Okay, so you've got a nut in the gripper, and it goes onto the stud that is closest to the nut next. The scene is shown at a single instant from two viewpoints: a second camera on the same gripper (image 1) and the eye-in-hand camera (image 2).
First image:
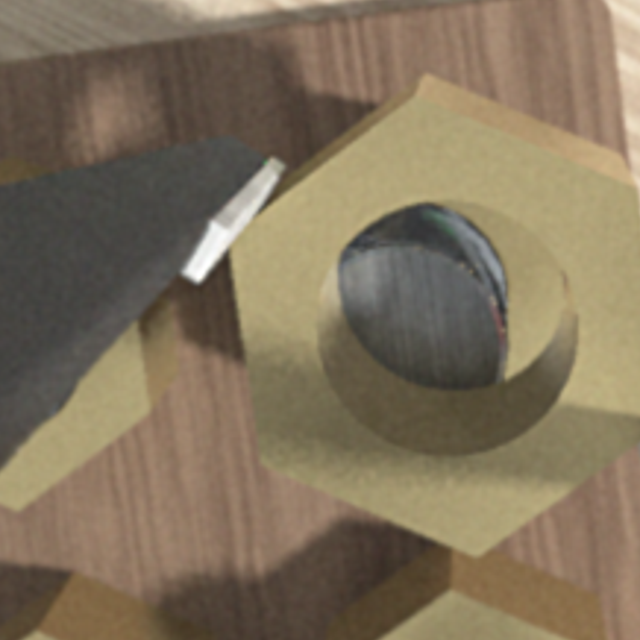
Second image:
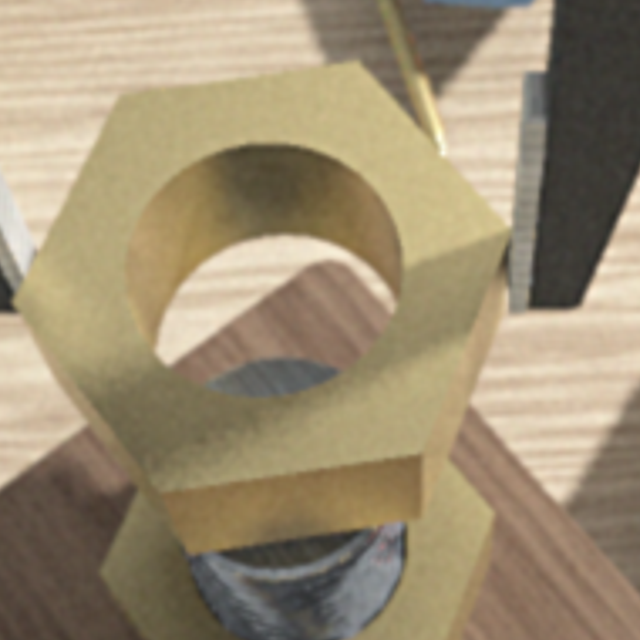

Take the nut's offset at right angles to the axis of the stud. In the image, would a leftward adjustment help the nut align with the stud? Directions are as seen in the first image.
Yes

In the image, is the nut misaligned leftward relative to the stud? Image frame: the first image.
No

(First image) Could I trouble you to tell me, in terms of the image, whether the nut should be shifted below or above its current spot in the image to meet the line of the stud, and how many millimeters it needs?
Below, 9 mm

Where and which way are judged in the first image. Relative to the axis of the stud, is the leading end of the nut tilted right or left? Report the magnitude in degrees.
right, 0.6°

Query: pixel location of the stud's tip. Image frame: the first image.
(400, 351)

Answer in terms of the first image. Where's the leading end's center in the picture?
(452, 278)

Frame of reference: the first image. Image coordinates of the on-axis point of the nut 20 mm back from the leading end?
(446, 328)

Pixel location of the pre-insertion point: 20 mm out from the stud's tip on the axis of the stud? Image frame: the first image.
(390, 403)

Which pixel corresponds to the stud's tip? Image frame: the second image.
(278, 461)

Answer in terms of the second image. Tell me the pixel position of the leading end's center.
(281, 349)

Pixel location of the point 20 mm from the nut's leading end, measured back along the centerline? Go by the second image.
(264, 267)

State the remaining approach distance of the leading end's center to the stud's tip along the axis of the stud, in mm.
3 mm

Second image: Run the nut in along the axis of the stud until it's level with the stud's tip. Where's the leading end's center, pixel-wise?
(284, 362)

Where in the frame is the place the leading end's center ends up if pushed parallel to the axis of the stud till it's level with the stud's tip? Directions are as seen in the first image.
(452, 272)
